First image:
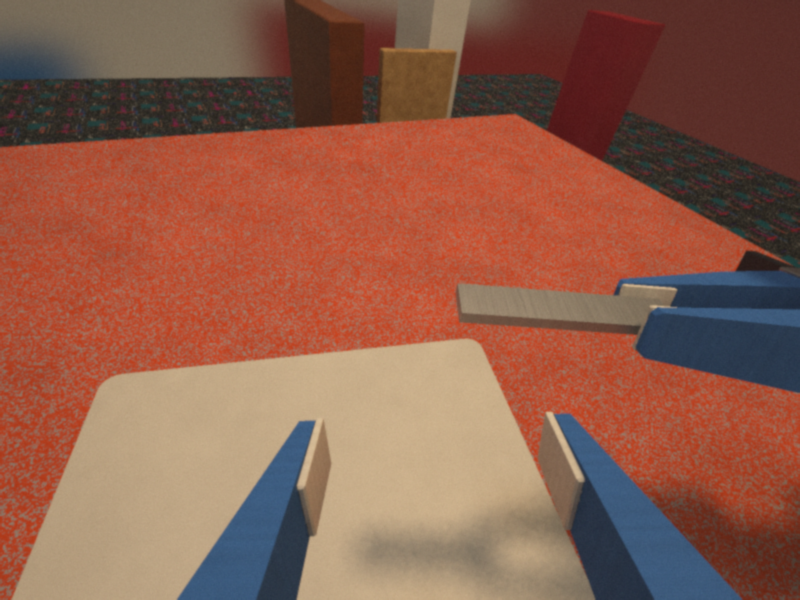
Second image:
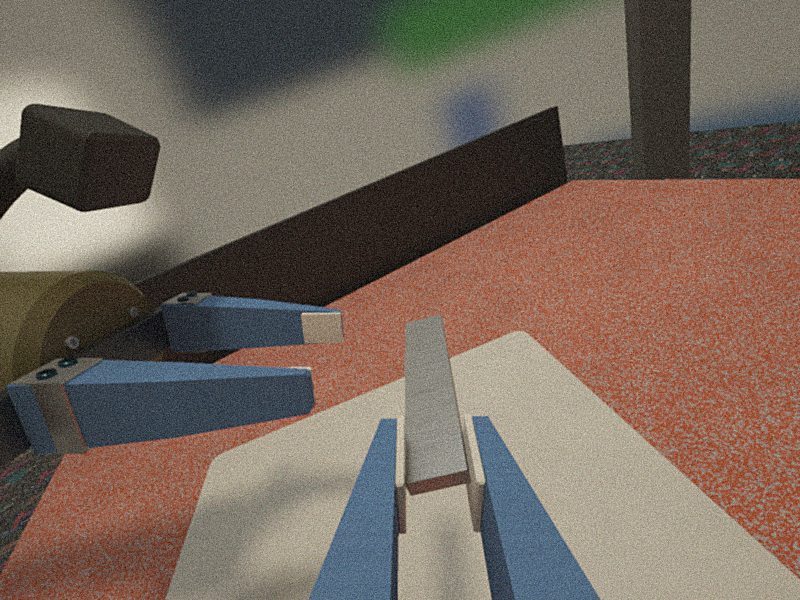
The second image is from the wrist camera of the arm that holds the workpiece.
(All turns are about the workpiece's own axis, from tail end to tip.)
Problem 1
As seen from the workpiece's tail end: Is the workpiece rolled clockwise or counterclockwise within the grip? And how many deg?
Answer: Counterclockwise, 16°
